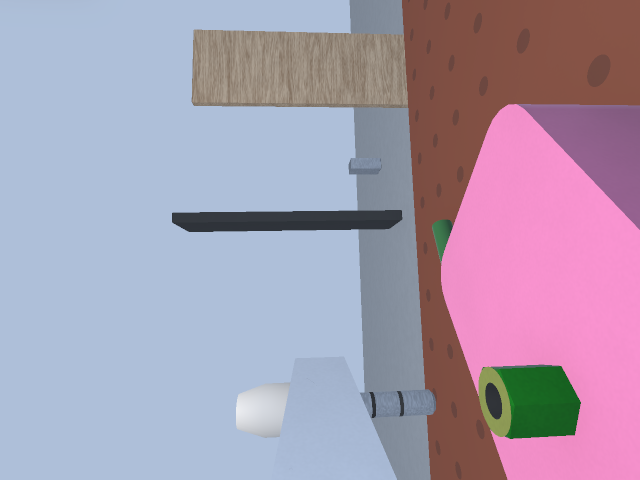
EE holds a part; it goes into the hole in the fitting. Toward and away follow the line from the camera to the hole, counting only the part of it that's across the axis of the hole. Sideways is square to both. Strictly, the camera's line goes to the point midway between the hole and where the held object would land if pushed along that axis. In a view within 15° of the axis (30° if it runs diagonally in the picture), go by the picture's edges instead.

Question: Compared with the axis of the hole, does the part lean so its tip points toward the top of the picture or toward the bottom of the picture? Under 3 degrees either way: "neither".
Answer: neither

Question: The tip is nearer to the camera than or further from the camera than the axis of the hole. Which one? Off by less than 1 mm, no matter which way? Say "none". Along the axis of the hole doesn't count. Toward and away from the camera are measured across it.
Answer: further

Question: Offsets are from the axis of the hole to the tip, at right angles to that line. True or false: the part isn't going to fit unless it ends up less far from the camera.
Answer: True

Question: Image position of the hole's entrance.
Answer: (493, 400)

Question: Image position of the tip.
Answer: (433, 401)

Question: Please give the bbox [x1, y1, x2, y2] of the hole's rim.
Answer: [485, 382, 502, 419]

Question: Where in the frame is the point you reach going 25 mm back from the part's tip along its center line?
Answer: (342, 406)

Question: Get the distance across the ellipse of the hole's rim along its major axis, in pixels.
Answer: 38 px

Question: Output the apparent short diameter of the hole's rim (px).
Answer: 15 px

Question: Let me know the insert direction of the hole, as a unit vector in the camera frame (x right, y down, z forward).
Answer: [1.00, -0.02, 0.07]

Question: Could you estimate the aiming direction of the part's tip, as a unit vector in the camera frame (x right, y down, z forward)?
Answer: [1.00, -0.02, 0.07]
